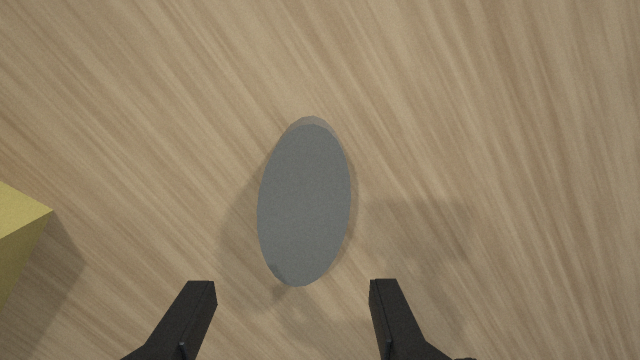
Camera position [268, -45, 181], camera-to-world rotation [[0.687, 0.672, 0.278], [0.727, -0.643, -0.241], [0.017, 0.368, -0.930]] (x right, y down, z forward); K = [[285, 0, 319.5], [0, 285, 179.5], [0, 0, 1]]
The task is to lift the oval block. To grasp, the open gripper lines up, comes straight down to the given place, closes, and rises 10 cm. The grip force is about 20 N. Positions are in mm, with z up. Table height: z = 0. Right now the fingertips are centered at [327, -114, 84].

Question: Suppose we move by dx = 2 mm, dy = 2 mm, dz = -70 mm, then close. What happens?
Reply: It's held firmly, and lifts cleanly.

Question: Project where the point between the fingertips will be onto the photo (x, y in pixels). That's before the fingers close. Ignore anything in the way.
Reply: [304, 214]

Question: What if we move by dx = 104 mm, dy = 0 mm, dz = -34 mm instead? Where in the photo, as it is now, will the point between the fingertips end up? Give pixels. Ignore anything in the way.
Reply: [411, 344]

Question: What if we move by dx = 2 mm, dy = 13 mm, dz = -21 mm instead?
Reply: [318, 248]
